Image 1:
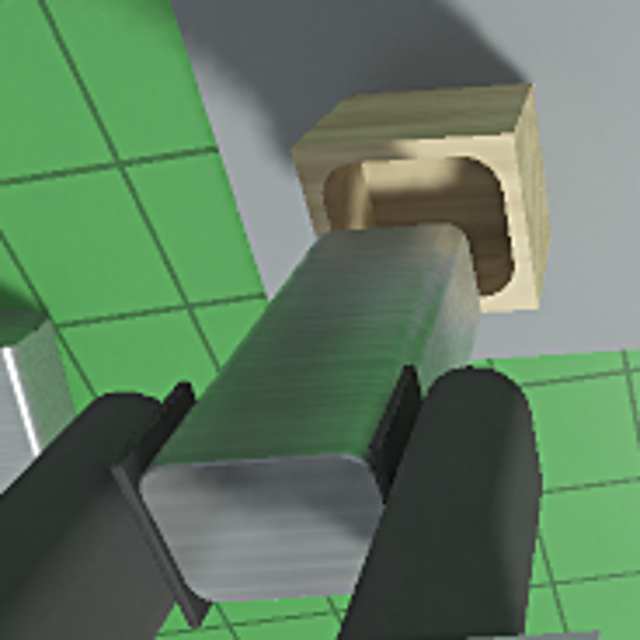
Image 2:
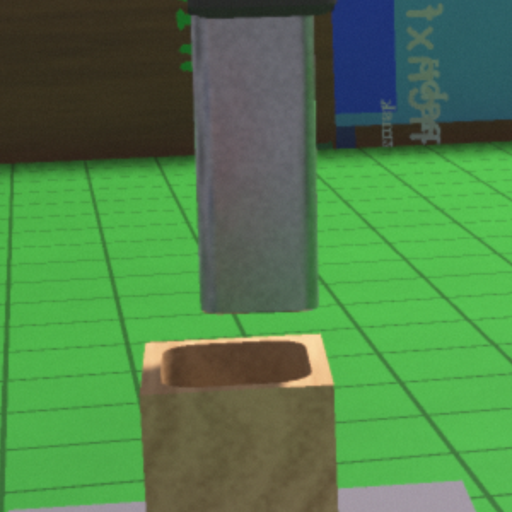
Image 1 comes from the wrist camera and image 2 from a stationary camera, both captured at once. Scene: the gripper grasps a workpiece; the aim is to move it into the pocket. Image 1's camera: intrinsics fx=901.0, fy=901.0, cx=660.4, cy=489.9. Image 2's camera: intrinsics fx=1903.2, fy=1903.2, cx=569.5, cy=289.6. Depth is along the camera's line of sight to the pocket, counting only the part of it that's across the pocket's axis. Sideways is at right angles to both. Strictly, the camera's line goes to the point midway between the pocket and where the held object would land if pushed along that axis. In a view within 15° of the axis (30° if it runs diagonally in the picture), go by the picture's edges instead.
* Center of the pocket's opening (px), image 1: (421, 233)
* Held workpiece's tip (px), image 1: (400, 283)
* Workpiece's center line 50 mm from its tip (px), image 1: (324, 439)
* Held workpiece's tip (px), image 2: (258, 297)
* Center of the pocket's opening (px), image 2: (235, 362)
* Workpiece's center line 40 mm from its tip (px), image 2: (252, 72)
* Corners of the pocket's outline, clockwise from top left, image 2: (162, 345), (304, 338), (314, 381), (159, 389)
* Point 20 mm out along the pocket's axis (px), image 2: (230, 253)
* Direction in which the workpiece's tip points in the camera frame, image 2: [-0.01, 0.98, 0.21]
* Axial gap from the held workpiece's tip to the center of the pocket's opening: 12 mm
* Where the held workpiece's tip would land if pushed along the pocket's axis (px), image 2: (260, 364)
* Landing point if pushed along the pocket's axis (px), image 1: (413, 257)
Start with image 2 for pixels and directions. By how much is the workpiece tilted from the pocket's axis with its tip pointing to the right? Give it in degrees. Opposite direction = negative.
-1
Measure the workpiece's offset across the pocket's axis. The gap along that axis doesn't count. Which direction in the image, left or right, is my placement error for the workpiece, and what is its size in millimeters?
Right, 4 mm
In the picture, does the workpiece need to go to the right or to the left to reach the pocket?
It needs to go to the left.
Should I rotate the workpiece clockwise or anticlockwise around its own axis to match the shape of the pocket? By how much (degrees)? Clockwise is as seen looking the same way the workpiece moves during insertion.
Clockwise, 1°
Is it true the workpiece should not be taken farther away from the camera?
No
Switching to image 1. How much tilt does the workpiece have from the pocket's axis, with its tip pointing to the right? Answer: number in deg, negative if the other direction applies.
0
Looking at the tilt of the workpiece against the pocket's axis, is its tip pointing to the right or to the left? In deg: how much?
0°
